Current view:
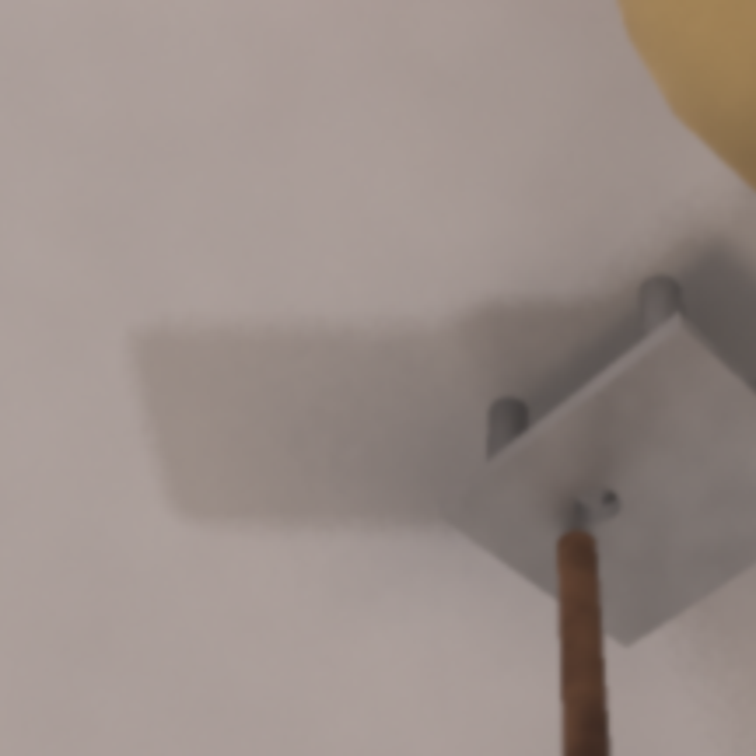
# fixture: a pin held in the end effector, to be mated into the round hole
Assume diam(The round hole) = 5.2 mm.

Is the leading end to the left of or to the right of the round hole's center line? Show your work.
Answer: Leading end at (576, 543), round hole at (597, 505)
Gap along the axis ≈ 2.0 mm
Pushed straight in, it lands at (576, 531)
Its miss has a component of 23.0 px to the left
Scale that way ≈ 8.94 px/mm
Offset = 23.0 / 8.94 = 2.6 mm
Answer: Left
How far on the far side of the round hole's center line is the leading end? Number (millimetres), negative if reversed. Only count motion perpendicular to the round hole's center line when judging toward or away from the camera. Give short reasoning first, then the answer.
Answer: Leading end at (576, 543), round hole at (597, 505)
Gap along the axis ≈ 2.0 mm
Pushed straight in, it lands at (576, 531)
Its miss has a component of 24.9 px further from the camera
Scale that way ≈ 6.57 px/mm
Offset = 24.9 / 6.57 = 3.8 mm
Answer: 3.8
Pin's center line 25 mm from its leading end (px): (584, 716)
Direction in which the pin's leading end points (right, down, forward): [-0.04, -0.44, 0.90]
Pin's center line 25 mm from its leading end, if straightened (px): (584, 716)
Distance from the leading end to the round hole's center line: 4.6 mm
